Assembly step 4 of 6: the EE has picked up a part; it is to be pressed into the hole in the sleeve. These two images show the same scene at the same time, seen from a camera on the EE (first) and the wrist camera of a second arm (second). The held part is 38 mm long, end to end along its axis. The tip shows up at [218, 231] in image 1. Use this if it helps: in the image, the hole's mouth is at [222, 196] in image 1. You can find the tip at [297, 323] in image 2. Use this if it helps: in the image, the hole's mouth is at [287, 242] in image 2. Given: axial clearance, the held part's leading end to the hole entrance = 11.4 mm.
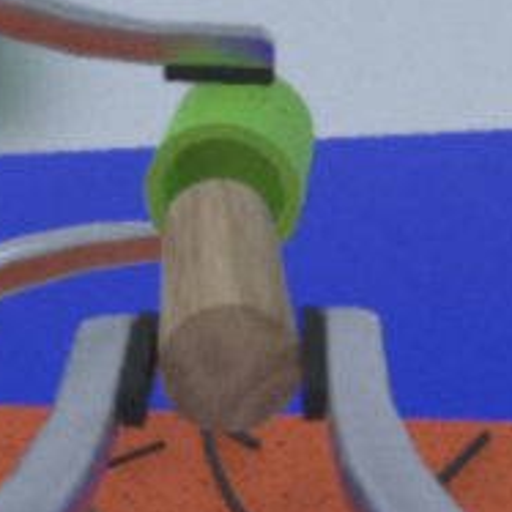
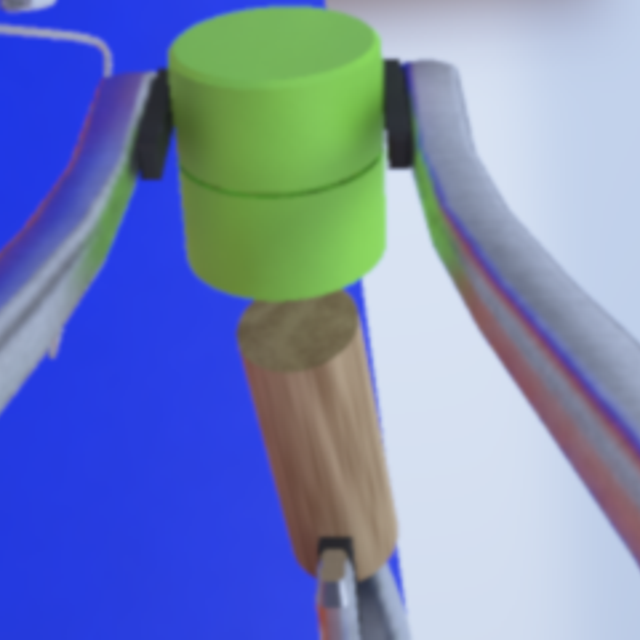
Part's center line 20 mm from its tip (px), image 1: [223, 294]
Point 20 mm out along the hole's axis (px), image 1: [198, 265]
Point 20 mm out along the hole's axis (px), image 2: [296, 392]
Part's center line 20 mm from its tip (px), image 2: [323, 440]
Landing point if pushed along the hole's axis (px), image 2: [292, 237]
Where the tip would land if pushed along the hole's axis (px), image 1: [230, 194]
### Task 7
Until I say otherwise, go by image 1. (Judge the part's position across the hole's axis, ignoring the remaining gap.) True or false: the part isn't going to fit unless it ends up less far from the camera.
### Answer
False
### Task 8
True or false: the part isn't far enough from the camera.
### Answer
True
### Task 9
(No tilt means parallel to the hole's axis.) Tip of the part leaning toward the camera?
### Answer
No
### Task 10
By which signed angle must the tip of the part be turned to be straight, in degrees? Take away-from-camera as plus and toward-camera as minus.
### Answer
-9°
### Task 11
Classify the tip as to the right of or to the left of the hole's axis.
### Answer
Right
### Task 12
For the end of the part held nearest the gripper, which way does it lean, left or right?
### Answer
right
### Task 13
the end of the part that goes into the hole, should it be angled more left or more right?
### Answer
right
